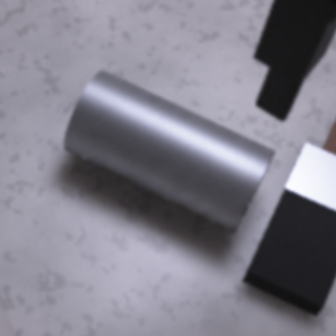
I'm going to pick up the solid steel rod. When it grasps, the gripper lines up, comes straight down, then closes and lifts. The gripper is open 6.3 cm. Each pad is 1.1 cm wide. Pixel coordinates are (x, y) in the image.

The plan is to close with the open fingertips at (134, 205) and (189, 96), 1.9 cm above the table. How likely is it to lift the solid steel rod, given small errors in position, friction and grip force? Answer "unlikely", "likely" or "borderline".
likely
